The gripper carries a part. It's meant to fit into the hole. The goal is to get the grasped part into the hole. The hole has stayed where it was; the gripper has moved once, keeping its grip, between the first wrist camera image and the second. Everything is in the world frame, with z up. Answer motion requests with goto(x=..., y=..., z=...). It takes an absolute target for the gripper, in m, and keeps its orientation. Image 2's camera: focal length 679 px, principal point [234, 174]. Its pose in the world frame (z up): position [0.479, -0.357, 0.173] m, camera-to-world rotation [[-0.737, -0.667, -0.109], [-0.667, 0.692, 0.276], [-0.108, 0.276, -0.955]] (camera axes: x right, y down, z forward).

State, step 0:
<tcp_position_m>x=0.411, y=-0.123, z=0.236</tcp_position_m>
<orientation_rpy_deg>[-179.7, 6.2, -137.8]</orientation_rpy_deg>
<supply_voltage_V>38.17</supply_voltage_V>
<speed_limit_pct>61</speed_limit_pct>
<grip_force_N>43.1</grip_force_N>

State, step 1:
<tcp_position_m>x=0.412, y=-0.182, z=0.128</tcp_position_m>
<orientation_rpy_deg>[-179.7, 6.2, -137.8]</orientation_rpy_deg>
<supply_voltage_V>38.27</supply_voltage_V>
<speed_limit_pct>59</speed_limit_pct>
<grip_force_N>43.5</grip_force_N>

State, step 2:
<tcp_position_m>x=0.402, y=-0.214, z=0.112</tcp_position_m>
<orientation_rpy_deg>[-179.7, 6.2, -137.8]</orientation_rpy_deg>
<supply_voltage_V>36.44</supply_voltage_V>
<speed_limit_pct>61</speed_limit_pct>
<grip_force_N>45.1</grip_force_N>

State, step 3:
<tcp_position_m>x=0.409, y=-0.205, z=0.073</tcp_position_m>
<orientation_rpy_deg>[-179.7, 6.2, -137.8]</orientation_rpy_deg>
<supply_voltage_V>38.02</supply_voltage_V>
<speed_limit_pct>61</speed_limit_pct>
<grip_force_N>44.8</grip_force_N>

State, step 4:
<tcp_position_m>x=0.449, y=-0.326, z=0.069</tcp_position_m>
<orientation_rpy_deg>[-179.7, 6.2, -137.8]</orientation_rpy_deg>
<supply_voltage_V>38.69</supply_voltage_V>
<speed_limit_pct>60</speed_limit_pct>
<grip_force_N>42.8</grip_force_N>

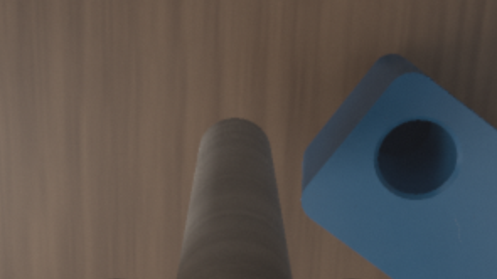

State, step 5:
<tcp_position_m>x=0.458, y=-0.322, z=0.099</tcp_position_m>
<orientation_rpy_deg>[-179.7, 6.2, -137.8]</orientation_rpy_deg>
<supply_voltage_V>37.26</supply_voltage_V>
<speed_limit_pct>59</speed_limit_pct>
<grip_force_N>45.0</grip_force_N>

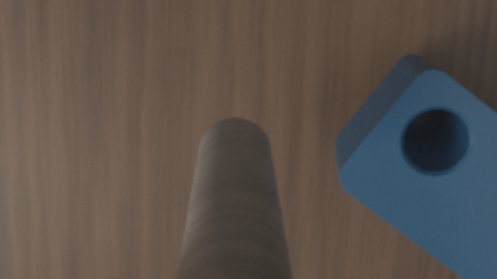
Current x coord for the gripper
0.458
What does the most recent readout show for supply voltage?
37.26 V
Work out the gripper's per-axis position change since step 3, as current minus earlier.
x=0.049, y=-0.117, z=0.026
